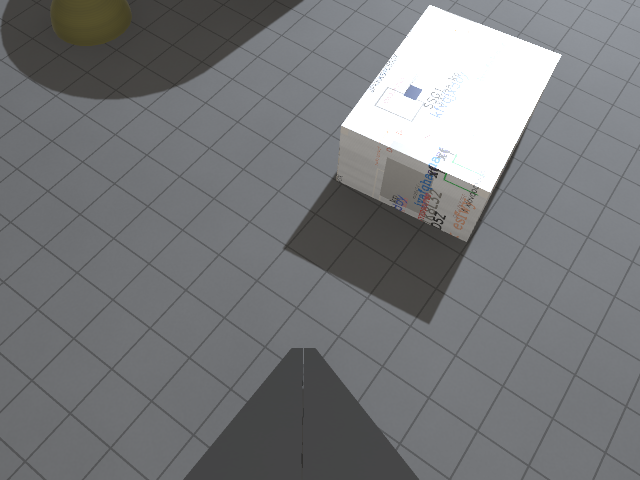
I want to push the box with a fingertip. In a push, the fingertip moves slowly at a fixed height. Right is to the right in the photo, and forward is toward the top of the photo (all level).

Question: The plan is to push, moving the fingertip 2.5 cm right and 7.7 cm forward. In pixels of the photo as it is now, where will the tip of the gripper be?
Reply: [381, 144]

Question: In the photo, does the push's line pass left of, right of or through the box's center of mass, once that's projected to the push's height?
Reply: Left of it

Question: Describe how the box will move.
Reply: It slides, and turns clockwise by about 20° (seen from above).
